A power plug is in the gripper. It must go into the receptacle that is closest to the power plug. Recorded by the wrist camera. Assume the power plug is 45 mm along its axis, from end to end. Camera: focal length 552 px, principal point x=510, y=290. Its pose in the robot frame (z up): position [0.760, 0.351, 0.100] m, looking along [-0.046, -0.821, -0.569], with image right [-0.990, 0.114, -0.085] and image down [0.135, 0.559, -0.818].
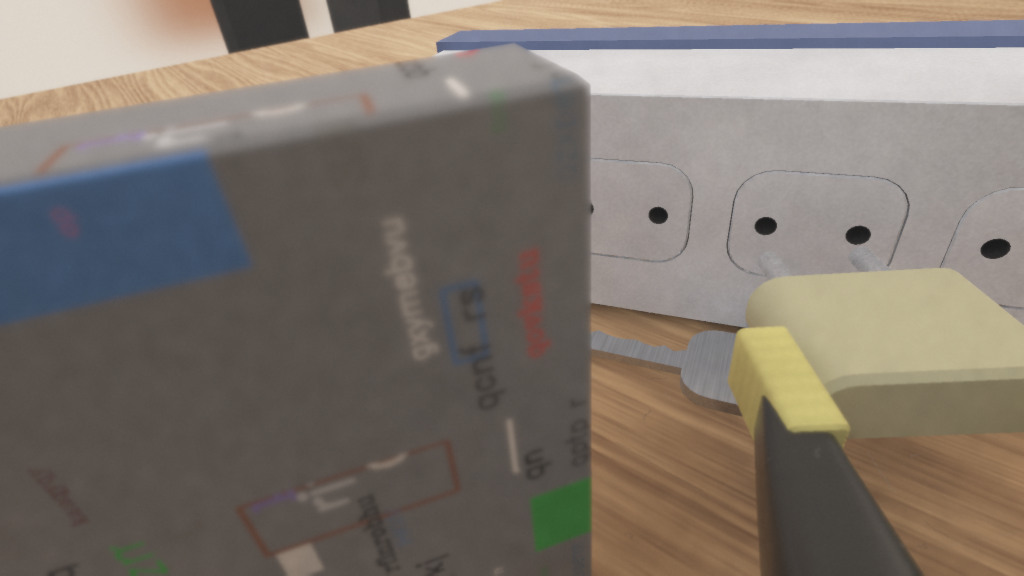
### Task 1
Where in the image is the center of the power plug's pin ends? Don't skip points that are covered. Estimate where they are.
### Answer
x=812, y=256
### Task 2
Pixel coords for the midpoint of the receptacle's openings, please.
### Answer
x=810, y=230
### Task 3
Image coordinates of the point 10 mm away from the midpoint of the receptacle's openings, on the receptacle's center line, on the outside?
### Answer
x=812, y=252
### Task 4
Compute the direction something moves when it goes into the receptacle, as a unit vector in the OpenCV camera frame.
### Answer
[0.37, -0.56, 0.74]
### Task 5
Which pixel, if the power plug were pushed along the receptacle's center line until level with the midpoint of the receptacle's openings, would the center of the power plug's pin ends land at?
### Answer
x=810, y=231
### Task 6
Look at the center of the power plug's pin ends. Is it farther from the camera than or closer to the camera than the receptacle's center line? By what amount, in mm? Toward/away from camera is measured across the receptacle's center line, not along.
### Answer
0.1 mm farther
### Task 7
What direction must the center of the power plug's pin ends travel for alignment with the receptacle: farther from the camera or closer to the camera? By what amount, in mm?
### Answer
0.1 mm closer
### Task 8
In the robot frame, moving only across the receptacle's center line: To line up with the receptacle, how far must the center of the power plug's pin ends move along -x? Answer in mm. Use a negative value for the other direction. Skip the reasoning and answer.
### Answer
0.0
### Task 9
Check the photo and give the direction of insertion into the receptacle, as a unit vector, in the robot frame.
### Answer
[-0.48, -0.88, 0.00]
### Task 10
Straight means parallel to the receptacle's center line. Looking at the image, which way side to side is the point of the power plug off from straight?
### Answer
Left
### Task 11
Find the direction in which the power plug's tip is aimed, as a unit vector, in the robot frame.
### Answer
[-0.13, -0.99, -0.02]
